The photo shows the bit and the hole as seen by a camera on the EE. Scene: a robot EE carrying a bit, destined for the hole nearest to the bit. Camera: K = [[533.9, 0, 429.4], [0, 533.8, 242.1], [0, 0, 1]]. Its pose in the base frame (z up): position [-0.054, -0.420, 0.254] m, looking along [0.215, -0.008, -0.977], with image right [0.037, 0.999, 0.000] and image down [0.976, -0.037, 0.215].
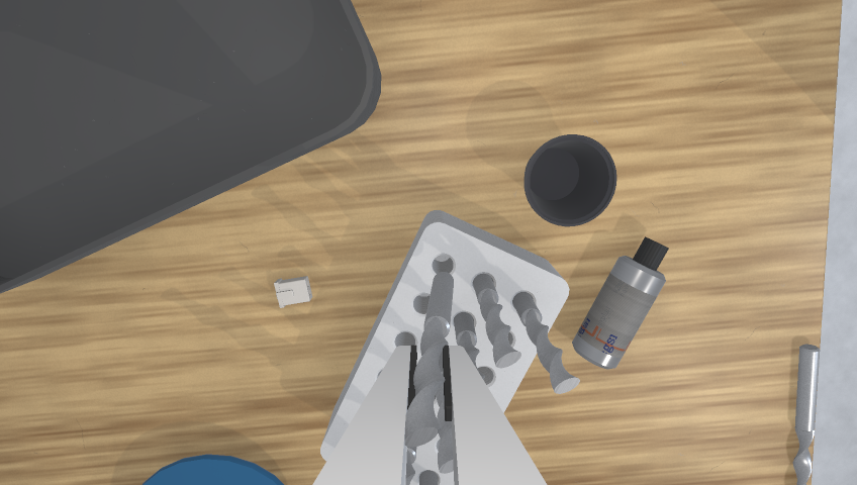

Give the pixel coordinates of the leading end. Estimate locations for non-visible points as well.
(443, 280)

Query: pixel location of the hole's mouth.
(442, 265)

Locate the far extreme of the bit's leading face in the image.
(444, 288)

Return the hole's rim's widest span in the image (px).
21 px

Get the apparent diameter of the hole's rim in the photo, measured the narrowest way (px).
21 px

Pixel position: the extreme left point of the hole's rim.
(432, 266)

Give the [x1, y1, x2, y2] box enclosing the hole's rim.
[432, 255, 453, 276]

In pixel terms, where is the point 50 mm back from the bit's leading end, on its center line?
(435, 335)

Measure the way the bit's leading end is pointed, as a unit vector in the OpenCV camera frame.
[0.07, -0.27, 0.96]

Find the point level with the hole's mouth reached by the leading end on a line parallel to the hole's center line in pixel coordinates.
(442, 270)

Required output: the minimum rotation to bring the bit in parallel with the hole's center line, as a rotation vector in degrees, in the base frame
[-4, -3, 0]

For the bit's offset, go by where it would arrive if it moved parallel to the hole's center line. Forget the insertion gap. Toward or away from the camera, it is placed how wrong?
Too far away from the camera

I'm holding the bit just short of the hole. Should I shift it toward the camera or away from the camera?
I should shift it toward the camera.

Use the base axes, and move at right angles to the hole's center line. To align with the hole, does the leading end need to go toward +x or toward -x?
-x

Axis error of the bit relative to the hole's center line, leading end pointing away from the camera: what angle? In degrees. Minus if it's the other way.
-3

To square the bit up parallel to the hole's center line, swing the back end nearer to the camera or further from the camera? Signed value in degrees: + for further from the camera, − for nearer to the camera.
-3

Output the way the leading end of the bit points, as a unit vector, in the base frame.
[-0.05, 0.08, -1.00]

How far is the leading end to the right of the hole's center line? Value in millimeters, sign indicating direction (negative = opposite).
0

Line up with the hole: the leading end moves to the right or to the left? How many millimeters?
0 mm

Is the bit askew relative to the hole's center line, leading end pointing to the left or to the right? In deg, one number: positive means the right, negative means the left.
5
